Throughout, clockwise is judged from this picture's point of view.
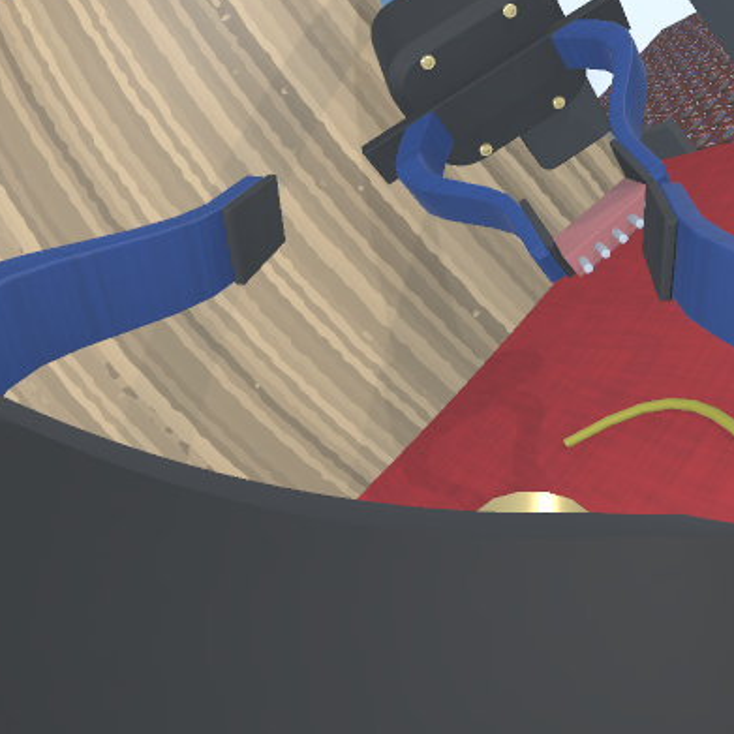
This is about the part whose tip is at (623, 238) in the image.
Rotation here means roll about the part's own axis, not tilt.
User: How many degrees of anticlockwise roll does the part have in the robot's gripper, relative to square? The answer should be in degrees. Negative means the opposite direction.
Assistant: 7
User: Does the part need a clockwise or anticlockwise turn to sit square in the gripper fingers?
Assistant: clockwise
